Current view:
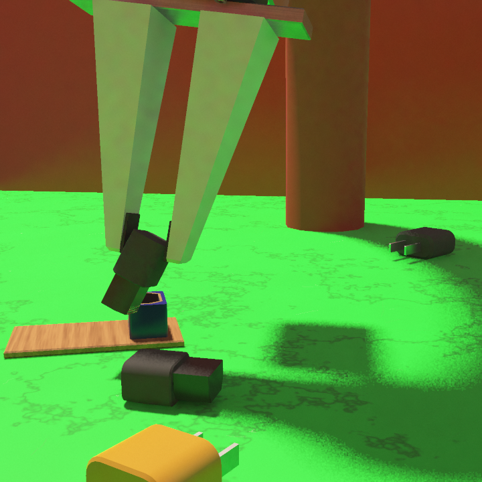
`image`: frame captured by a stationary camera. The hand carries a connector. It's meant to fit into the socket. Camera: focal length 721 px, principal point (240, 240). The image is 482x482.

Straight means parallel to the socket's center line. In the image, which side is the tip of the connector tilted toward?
Left

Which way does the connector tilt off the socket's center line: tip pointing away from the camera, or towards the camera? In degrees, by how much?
towards, 2°

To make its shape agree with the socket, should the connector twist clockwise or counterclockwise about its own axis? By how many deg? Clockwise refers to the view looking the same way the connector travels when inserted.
counterclockwise, 25°

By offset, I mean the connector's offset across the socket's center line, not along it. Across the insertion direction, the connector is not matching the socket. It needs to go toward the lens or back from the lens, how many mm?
Back from the lens, 35.7 mm.

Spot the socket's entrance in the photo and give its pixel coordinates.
(146, 298)

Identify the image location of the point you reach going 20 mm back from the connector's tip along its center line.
(141, 265)

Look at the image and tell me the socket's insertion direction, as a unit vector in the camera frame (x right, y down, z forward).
[0.00, 0.98, 0.19]

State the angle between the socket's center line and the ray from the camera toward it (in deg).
75°

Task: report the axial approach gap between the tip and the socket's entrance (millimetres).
5.9 mm

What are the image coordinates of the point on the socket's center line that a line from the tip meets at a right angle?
(146, 286)

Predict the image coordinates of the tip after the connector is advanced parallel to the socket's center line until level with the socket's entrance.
(120, 321)

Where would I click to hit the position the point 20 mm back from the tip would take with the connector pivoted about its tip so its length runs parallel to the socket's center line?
(118, 261)
